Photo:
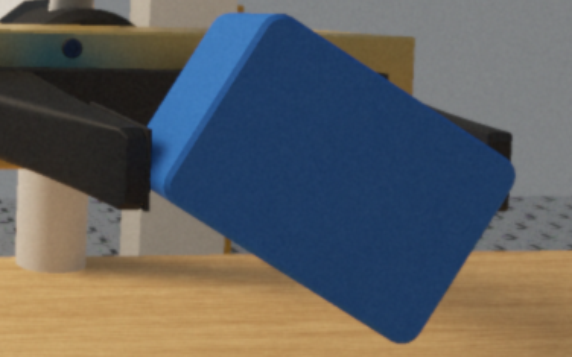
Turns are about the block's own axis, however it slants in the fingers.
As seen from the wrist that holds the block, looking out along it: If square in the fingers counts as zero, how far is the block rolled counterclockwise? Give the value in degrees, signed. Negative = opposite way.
+31
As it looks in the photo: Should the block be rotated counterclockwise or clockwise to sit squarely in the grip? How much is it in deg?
31 degrees counterclockwise
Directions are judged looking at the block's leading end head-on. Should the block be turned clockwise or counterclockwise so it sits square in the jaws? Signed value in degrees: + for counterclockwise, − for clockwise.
+31
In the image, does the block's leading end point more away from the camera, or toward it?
toward
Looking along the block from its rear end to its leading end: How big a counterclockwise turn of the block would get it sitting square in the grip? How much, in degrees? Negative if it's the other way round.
-31
